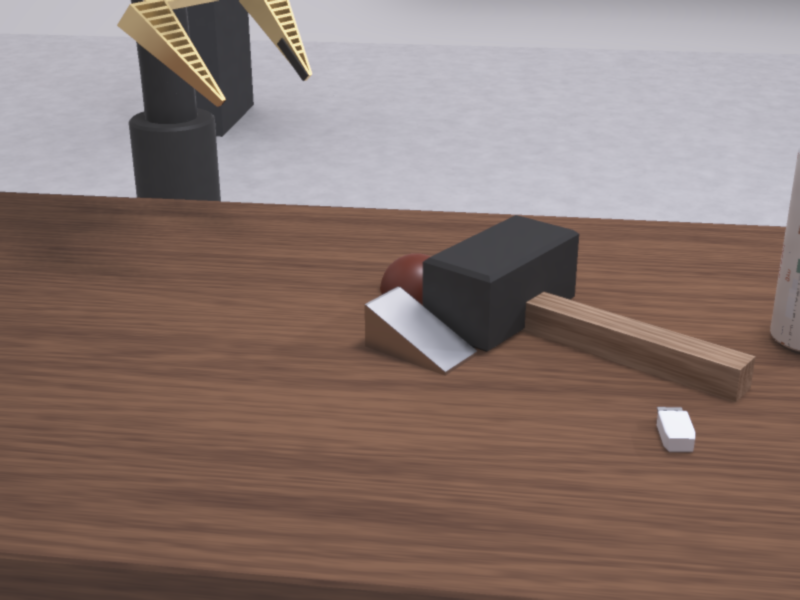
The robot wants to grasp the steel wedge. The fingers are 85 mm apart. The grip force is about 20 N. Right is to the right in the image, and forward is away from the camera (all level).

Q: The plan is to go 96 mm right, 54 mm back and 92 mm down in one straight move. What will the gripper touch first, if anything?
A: Nothing
